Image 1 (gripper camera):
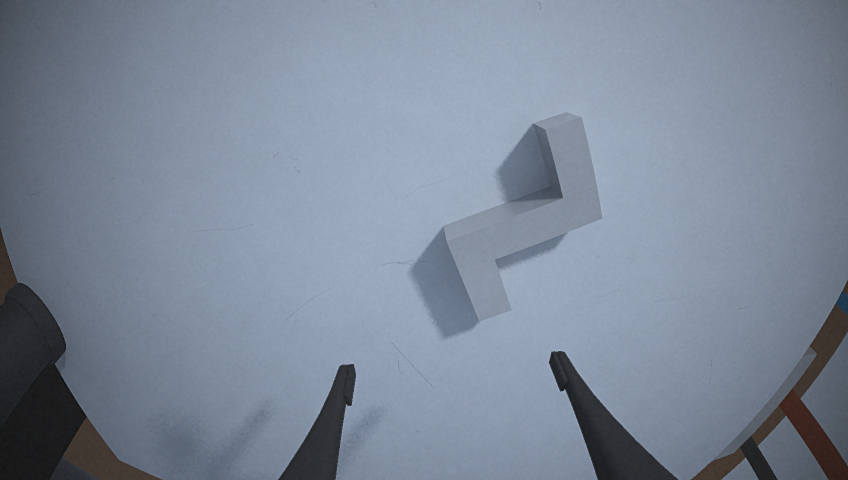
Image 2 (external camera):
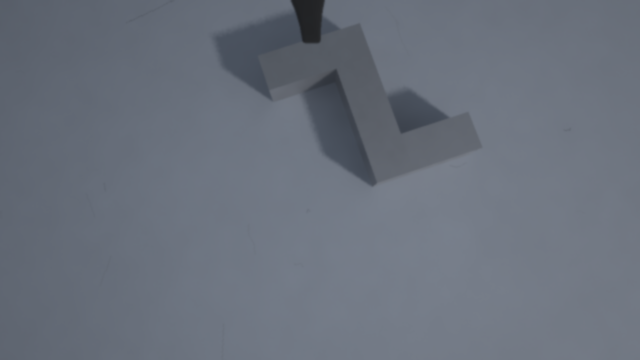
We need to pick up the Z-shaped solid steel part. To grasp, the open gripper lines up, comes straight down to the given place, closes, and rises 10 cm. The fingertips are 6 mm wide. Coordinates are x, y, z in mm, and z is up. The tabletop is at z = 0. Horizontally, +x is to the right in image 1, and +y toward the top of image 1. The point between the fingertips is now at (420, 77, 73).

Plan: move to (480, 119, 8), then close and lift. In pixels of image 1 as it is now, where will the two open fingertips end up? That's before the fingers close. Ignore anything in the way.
(498, 193) and (628, 191)

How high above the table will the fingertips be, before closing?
8 mm

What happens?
It's held firmly, and lifts cleanly.

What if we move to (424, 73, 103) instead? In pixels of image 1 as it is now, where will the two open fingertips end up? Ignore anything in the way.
(361, 446) and (584, 426)

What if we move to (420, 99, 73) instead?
(347, 322) and (562, 309)

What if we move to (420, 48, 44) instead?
(370, 366) and (518, 358)

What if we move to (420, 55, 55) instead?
(366, 373) and (527, 363)

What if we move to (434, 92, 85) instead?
(391, 365) and (607, 345)

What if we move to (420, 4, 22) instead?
(380, 390) and (498, 383)

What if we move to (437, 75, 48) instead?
(405, 327) and (569, 315)

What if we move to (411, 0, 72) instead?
(358, 466) and (496, 460)
